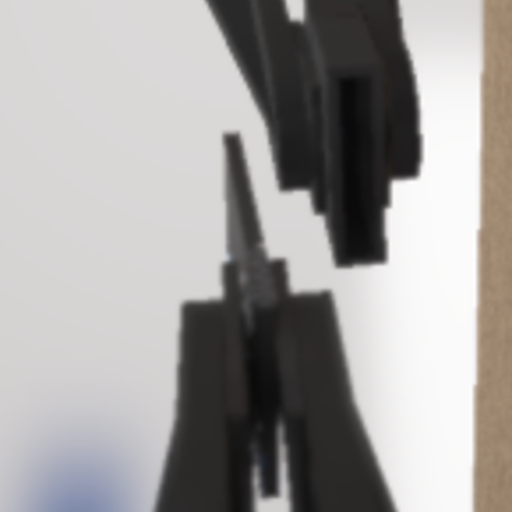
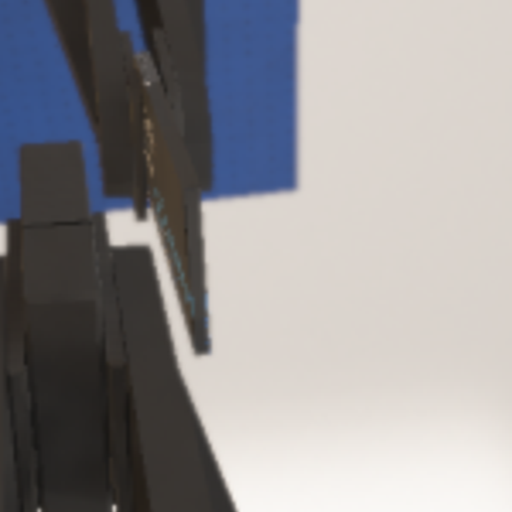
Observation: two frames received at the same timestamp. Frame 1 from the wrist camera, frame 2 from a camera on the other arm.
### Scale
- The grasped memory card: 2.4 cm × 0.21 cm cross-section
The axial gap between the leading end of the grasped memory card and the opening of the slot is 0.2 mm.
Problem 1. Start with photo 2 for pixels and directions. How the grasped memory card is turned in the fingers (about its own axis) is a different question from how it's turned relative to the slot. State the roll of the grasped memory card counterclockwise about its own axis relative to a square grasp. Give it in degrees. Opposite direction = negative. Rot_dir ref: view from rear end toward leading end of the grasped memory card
-3
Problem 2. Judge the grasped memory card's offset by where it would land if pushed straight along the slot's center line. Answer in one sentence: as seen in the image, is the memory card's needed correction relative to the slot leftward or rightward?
Its needed correction is leftward.
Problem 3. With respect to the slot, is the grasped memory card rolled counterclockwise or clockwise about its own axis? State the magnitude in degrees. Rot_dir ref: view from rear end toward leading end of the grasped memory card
clockwise, 3°
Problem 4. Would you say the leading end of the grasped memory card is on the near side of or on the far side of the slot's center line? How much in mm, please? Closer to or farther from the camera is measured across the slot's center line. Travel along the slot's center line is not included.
far side, 6 mm
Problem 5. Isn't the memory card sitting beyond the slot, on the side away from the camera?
Yes
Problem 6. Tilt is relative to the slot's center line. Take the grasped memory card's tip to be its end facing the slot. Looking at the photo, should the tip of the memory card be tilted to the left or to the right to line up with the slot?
To the left.
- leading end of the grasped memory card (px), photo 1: (233, 215)
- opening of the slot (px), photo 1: (358, 170)
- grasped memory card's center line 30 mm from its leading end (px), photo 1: (266, 390)
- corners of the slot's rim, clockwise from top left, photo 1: (337, 77), (371, 74), (376, 255), (345, 258)
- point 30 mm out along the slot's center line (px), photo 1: (409, 336)
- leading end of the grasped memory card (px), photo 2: (197, 275)
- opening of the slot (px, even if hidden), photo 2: (58, 251)
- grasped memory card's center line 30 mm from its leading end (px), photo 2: (150, 132)
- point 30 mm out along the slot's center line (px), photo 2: (48, 111)
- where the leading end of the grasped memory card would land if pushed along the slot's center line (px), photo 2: (198, 276)
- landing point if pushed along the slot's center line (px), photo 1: (233, 214)
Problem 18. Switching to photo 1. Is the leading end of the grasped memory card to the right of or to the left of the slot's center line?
left
